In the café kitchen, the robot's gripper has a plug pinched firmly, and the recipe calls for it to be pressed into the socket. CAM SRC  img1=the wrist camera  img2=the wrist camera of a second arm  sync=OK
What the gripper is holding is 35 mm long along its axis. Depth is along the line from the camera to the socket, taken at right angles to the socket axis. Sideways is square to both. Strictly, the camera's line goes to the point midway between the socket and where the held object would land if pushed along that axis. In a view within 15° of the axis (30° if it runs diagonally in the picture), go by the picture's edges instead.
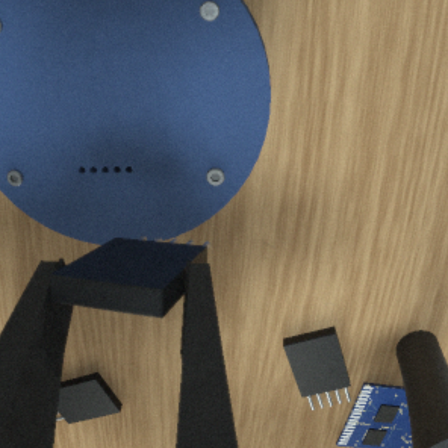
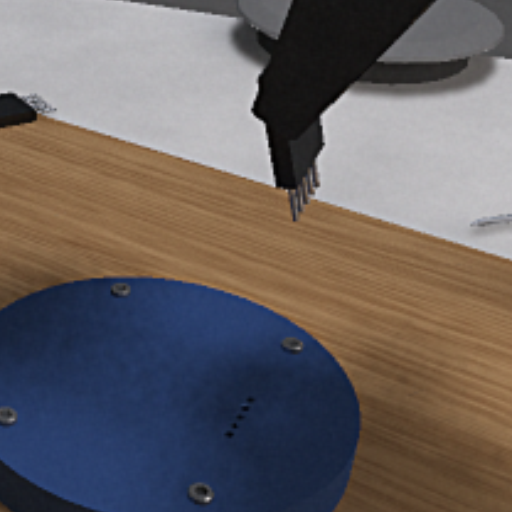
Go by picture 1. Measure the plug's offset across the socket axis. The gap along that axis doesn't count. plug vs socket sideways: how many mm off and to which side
23 mm, right

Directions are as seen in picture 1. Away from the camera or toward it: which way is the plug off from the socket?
toward

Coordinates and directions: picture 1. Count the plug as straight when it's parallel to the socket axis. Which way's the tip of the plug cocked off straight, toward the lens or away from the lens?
Away

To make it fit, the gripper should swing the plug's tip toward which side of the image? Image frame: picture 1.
Left
